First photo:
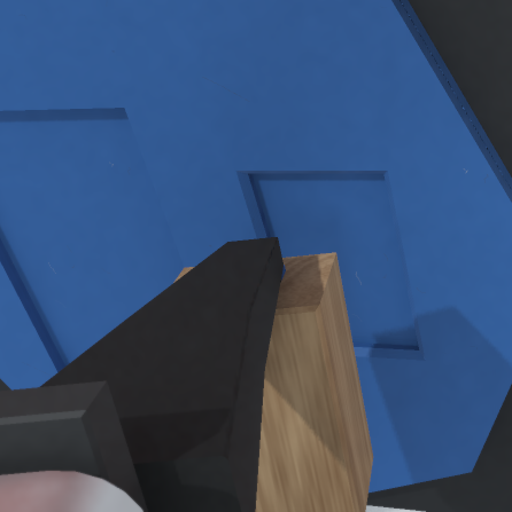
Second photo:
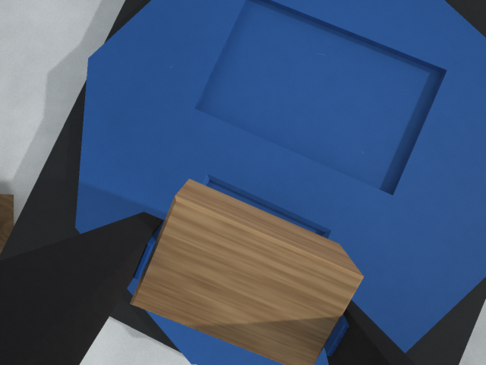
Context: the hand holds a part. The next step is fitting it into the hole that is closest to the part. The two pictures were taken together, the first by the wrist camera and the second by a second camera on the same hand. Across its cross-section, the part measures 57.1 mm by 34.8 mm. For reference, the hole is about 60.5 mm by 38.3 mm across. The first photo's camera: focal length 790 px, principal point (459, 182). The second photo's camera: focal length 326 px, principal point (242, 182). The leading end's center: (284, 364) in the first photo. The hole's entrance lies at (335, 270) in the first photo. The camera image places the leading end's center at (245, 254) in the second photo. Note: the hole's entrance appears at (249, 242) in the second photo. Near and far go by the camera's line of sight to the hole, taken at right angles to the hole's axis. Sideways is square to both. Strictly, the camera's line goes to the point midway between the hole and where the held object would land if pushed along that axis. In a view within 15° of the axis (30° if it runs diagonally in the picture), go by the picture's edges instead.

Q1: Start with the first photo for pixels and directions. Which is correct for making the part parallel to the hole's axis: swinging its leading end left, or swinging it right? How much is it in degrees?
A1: 6 degrees right

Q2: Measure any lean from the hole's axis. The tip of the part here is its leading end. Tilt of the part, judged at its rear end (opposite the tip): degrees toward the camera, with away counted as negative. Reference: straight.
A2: 16°

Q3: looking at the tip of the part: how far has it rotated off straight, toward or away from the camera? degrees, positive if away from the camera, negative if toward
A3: +16°
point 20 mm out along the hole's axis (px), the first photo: (309, 317)
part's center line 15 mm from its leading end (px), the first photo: (270, 403)
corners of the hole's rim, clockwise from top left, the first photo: (244, 177), (381, 177), (417, 355), (296, 348)
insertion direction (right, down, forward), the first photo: [0.21, -0.52, 0.83]
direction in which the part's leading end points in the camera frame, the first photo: [0.00, -0.35, 0.94]
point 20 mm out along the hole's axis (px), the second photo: (247, 247)
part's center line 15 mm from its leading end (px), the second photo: (245, 274)
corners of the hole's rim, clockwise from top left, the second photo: (208, 179), (325, 232), (292, 308), (174, 252)
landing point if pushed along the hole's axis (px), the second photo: (249, 243)
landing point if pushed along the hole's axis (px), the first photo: (336, 270)
